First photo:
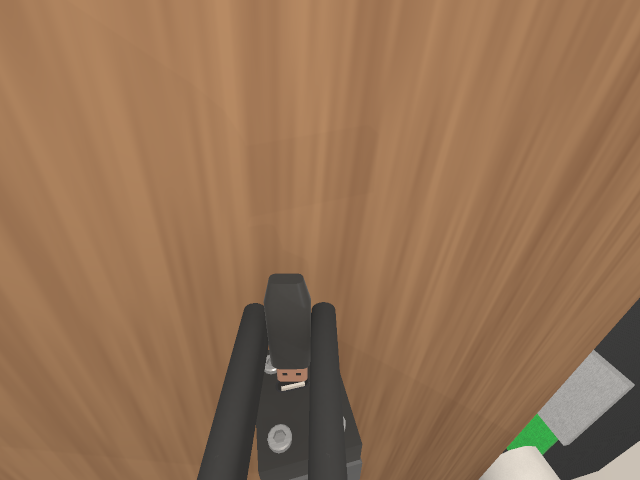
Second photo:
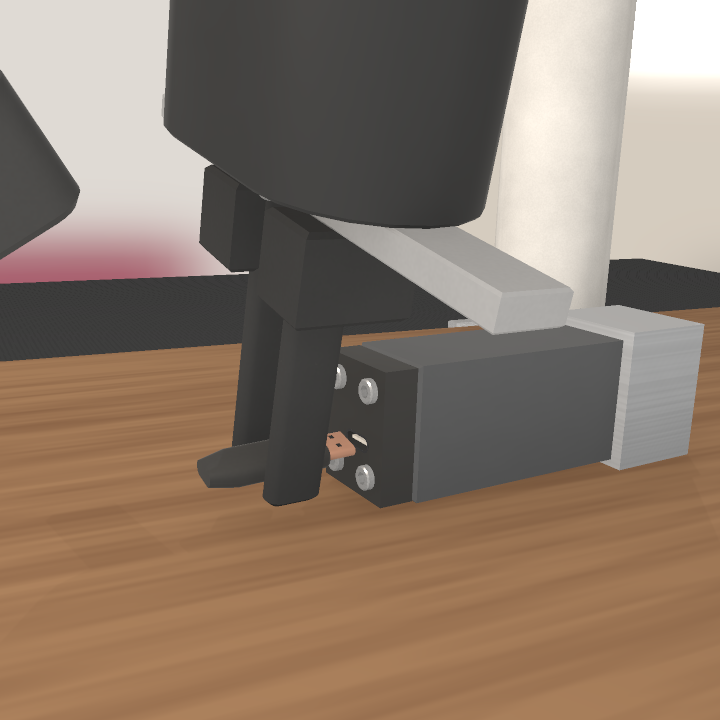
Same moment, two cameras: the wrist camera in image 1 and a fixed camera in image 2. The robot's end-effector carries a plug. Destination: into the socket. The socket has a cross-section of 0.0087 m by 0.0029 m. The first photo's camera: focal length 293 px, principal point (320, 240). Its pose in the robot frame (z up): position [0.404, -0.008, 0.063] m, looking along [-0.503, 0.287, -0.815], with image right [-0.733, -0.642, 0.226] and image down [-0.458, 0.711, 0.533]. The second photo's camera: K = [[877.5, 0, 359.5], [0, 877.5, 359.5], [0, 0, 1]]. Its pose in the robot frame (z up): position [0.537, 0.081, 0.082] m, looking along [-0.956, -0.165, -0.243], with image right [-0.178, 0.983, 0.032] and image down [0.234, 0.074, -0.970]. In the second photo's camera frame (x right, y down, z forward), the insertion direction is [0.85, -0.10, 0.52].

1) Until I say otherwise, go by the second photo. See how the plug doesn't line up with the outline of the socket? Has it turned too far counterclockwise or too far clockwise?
clockwise
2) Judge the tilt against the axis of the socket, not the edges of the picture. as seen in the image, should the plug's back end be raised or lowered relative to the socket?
it should be raised.
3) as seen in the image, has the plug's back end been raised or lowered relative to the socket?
it's been lowered.
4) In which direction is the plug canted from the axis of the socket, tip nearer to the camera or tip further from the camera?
nearer
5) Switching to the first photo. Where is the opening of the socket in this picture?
(292, 383)
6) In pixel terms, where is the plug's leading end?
(292, 377)
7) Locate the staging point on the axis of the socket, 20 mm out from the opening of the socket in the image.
(287, 337)
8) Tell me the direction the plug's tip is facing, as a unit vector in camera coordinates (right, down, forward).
[-0.01, 0.86, 0.50]
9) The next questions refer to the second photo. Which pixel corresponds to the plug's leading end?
(347, 442)
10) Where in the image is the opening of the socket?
(357, 440)
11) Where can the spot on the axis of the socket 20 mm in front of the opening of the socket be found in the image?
(278, 454)
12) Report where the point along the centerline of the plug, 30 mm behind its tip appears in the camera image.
(223, 469)
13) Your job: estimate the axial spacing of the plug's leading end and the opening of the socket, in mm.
2.5 mm
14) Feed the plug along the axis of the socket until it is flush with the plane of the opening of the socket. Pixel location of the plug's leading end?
(356, 441)
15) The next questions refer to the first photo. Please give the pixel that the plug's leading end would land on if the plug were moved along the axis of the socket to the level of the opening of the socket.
(293, 382)
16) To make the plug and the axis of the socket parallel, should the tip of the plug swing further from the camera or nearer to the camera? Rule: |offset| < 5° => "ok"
ok
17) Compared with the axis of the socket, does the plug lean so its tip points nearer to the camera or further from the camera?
nearer
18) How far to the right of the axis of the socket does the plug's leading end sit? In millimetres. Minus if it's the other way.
+0.1
